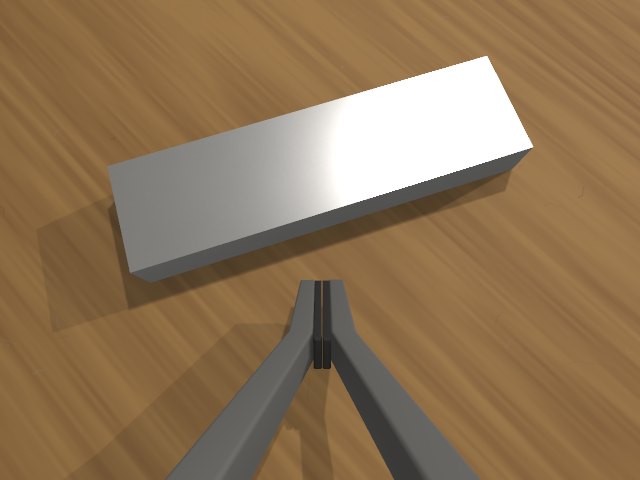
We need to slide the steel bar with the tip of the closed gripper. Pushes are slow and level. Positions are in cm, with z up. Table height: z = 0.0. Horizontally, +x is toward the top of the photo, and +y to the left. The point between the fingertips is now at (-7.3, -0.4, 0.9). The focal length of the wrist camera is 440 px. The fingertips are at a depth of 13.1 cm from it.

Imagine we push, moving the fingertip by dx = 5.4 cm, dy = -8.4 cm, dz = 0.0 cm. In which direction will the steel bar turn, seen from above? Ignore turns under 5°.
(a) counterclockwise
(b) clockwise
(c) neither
c
